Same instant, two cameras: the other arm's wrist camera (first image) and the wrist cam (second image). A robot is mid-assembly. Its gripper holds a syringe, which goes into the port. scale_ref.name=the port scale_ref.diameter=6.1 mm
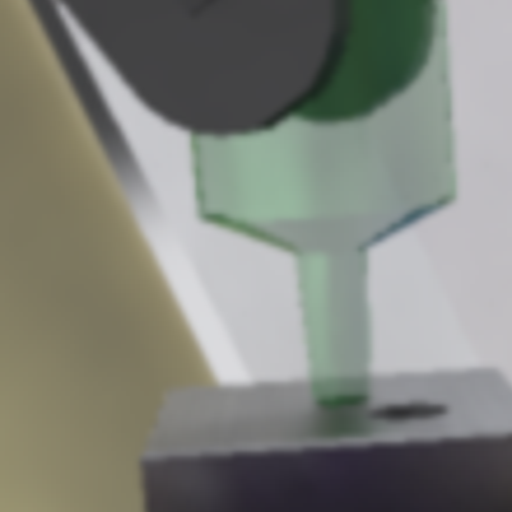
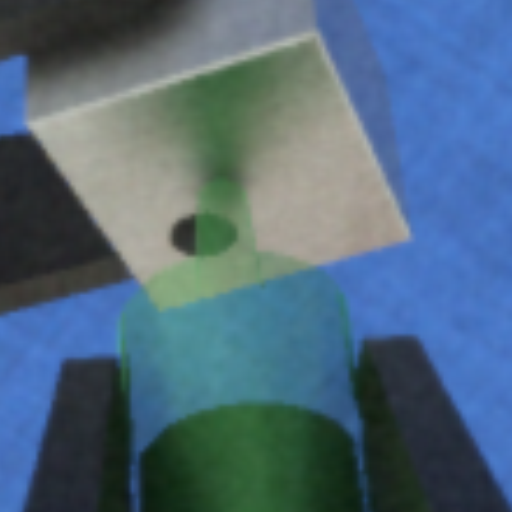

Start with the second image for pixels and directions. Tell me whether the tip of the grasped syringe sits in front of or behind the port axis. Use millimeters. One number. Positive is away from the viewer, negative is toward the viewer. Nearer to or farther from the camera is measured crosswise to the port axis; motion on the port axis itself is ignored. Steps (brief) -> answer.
The second image: tip at x=222, y=196, port at x=203, y=235
The first image: tip at x=342, y=401, port at x=407, y=411
Let g be the gap along the axis, d the offset away from the second image's camera, and s the offset to the right in the second image
s ≈ 1.9 mm
In the second image it looks -3.2 mm out along the axis: 0.76 g + 0.64 d - 0.01 s = -3.2
In the first image it looks -4.8 mm across the axis (right is positive): 0.97 d + 0.26 s = -4.8
Solving: g = 0.4 mm, d = -5.5 mm
Answer: -5.5
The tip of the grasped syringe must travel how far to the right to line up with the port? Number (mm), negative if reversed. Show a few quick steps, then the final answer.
Tip at x=222, y=196, port at x=203, y=235
Gap along the axis ≈ 0.5 mm
Pushed straight in, it lands at x=221, y=192
Its miss has a component of 21.5 px to the right
Scale that way ≈ 11.43 px/mm
Offset = 21.5 / 11.43 = 1.9 mm
Answer: -1.9
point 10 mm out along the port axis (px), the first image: x=400, y=272
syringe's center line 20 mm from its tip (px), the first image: x=321, y=123
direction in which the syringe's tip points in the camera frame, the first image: [0.07, 0.96, 0.26]
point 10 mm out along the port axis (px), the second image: x=209, y=325
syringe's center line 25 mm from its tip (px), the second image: x=244, y=437
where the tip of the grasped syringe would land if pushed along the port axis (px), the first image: x=342, y=406
